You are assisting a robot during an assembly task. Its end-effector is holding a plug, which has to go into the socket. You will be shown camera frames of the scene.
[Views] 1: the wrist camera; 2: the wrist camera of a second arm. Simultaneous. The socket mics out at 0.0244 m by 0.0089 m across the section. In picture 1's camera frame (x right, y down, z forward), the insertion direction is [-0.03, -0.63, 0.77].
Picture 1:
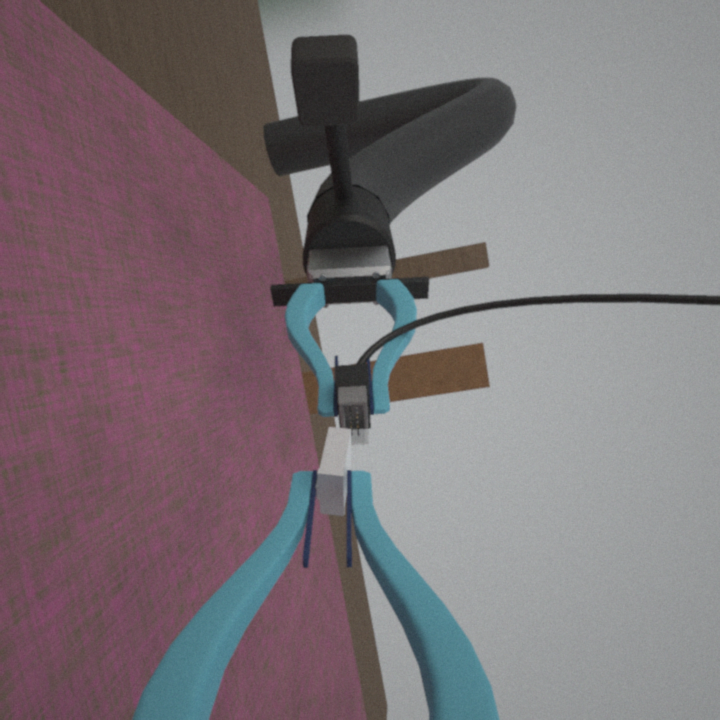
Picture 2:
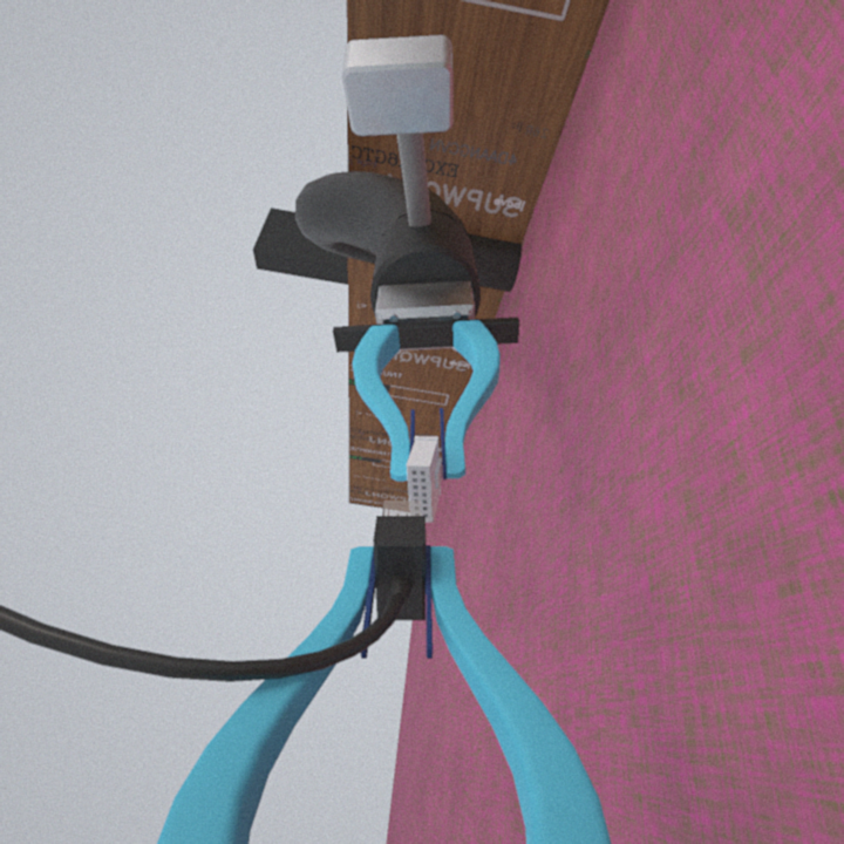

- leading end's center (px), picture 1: (340, 447)
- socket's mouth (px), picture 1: (354, 424)
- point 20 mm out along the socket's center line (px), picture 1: (355, 462)
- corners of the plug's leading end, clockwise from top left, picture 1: (329, 426), (351, 428), (350, 466), (330, 464)
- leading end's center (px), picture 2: (420, 494)
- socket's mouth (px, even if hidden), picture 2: (403, 534)
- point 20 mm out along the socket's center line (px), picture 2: (404, 500)
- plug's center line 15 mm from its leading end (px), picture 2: (425, 473)
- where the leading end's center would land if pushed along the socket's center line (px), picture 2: (419, 521)
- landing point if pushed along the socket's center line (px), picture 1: (340, 417)
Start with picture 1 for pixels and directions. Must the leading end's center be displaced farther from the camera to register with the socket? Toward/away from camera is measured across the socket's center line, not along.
yes
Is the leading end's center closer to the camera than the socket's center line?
yes
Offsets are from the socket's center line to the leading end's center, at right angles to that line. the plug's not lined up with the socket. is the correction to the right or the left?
to the right
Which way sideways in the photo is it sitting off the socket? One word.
left
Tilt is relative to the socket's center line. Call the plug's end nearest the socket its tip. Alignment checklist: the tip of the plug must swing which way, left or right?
left
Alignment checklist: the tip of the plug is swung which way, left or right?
right
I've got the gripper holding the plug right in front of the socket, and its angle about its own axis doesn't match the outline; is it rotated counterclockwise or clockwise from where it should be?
It's rotated 3° clockwise from where it should be.
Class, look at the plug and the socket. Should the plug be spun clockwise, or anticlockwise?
anticlockwise
